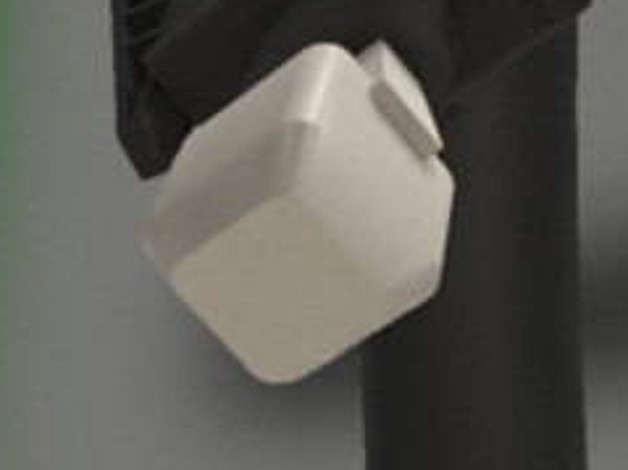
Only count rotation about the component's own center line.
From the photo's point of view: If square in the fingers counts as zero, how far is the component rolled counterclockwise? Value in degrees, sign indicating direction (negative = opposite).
+14

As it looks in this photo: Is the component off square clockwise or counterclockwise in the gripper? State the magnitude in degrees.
14° counterclockwise
